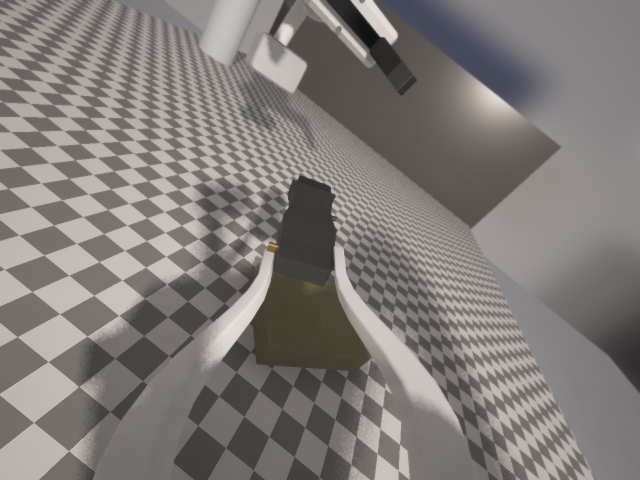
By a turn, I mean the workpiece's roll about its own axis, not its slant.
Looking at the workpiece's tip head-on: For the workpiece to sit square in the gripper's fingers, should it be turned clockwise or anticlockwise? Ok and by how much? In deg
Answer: clockwise, 20 degrees

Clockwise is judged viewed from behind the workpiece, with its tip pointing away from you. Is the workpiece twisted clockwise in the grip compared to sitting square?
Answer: yes

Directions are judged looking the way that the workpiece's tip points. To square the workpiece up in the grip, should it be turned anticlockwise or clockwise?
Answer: anticlockwise
